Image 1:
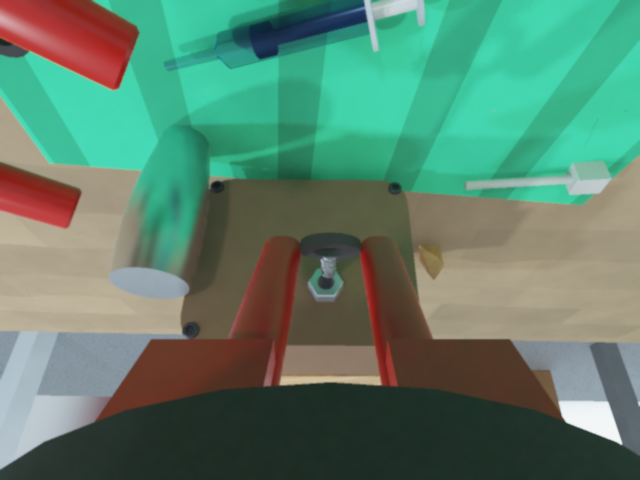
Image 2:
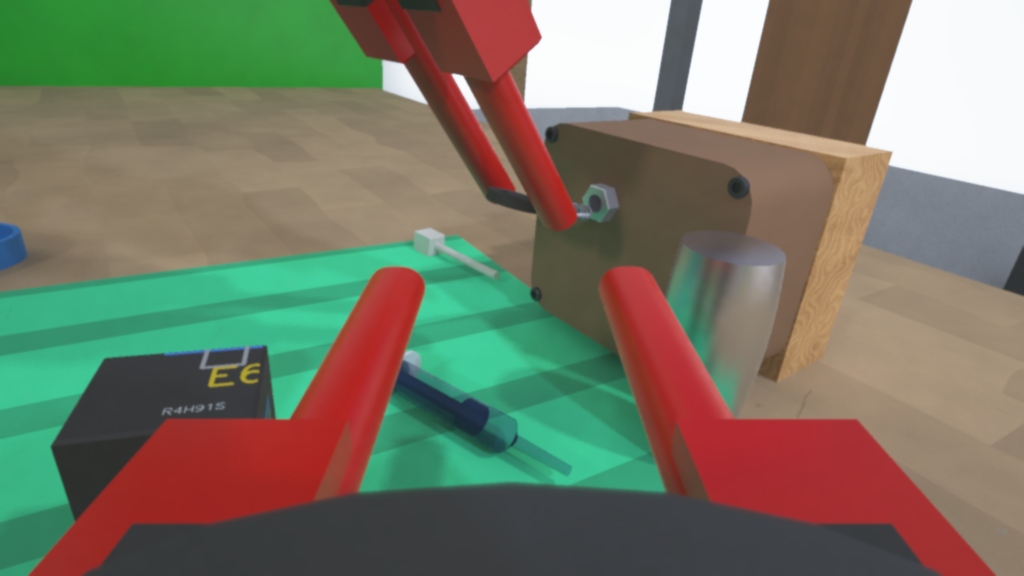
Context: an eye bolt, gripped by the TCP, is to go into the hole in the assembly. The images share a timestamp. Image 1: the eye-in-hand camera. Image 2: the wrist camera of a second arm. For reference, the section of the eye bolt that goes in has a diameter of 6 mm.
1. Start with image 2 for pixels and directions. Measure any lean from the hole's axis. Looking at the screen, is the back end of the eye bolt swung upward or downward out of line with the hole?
upward
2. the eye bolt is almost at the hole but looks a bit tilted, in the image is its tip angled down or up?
its tip is angled down.
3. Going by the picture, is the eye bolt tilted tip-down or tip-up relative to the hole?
tip-down
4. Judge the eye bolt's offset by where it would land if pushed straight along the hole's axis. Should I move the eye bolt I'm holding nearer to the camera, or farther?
I should move it nearer.
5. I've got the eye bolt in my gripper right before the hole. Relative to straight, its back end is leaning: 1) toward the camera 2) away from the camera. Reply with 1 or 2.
1
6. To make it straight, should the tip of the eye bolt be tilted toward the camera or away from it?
The tip should be tilted 5° toward the camera.
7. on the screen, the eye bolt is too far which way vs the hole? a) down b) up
a
